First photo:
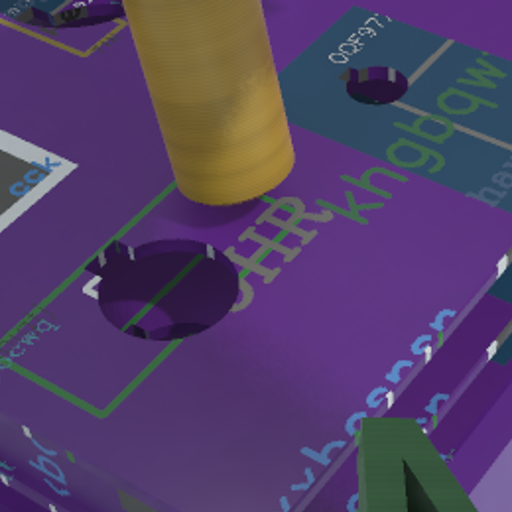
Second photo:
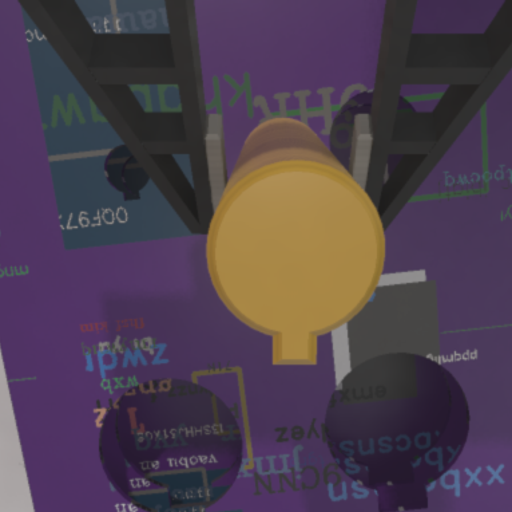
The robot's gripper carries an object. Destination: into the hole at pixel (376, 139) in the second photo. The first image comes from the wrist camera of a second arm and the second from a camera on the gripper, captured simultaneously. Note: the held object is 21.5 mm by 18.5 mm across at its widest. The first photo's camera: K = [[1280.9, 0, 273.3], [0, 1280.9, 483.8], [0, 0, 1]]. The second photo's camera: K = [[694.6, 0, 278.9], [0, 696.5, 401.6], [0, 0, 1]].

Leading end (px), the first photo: x=236, y=173
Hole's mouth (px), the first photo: x=168, y=288
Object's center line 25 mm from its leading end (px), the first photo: x=197, y=21
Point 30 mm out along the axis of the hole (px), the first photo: x=139, y=121
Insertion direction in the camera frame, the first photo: [0.06, 0.59, 0.80]
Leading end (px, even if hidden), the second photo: x=282, y=162
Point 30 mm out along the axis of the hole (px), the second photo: x=399, y=119
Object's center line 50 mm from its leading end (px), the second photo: x=287, y=197
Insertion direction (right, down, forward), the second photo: [-0.01, -0.24, 0.97]
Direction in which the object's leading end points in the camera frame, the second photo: [-0.01, -0.42, 0.91]
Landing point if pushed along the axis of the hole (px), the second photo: x=282, y=164
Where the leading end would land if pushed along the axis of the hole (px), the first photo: x=239, y=197

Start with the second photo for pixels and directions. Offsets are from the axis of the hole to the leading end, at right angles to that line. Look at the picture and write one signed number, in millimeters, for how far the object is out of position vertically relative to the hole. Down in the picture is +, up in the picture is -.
+5.3 mm

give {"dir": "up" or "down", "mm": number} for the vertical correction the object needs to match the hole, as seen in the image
{"dir": "up", "mm": 5.3}

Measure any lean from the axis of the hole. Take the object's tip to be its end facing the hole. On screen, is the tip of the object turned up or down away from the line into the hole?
up

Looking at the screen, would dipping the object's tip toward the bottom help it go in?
Yes

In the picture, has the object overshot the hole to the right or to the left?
It has overshot to the left.

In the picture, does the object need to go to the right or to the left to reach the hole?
It needs to go to the right.

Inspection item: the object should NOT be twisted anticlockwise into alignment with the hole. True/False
False
